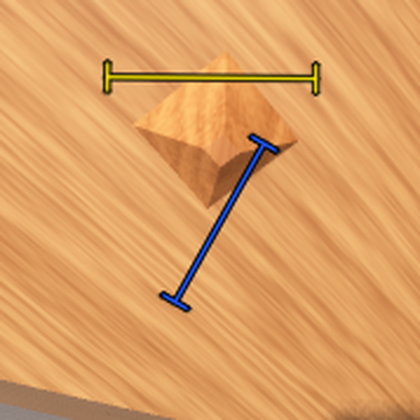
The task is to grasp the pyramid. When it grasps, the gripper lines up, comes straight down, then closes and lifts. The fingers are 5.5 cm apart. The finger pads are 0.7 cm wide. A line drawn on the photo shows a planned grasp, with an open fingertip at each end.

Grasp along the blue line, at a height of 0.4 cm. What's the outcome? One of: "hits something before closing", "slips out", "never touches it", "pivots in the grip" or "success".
hits something before closing
